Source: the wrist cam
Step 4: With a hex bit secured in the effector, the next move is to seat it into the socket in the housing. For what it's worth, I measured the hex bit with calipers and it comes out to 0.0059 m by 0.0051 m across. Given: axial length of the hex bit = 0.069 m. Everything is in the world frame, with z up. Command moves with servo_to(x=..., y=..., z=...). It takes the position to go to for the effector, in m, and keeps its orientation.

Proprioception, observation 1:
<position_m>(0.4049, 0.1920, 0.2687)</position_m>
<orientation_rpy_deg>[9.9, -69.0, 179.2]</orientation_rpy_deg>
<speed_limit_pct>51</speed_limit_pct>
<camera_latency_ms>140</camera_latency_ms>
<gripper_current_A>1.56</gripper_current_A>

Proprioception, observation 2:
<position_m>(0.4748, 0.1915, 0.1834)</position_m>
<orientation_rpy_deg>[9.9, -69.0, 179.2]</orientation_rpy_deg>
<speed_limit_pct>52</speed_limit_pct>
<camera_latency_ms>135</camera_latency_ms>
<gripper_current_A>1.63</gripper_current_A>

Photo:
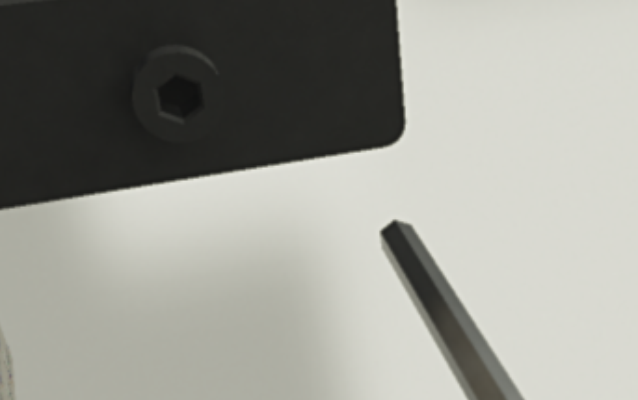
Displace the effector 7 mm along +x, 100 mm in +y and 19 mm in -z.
servo_to(x=0.4818, y=0.2915, z=0.1644)
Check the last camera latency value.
135 ms
